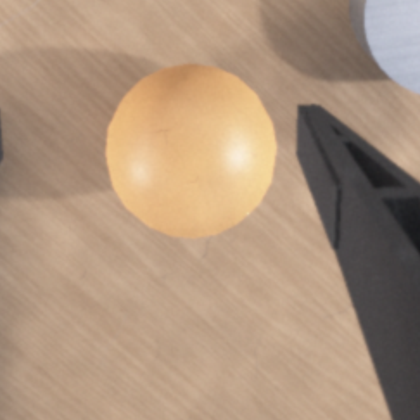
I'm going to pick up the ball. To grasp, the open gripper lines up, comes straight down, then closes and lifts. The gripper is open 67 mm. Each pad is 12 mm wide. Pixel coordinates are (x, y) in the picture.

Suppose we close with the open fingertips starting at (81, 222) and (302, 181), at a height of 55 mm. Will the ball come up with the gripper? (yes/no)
no
